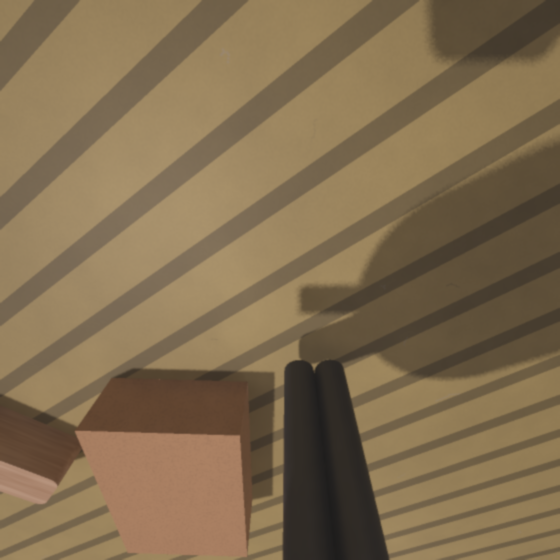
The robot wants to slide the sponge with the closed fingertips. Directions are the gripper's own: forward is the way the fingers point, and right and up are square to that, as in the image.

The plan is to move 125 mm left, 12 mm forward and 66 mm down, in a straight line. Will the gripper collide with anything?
Yes
